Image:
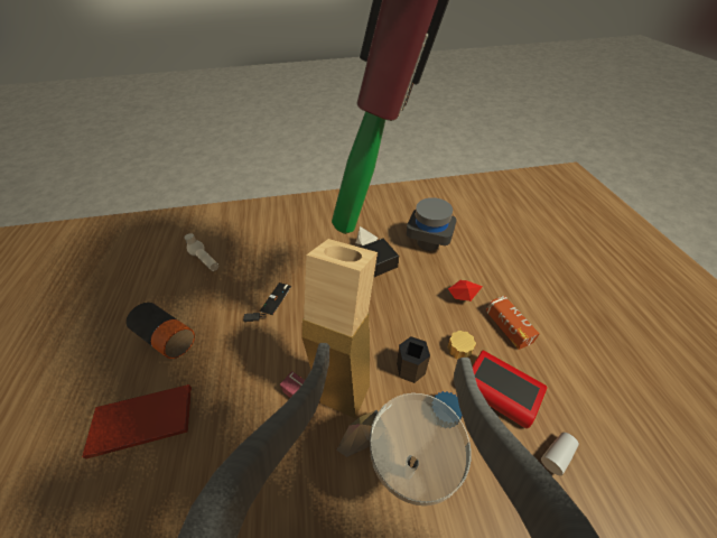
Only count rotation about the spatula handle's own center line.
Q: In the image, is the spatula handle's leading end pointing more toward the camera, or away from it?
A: away

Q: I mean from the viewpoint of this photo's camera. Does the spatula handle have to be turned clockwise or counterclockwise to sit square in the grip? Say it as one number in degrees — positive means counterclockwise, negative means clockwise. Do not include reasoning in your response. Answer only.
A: 9
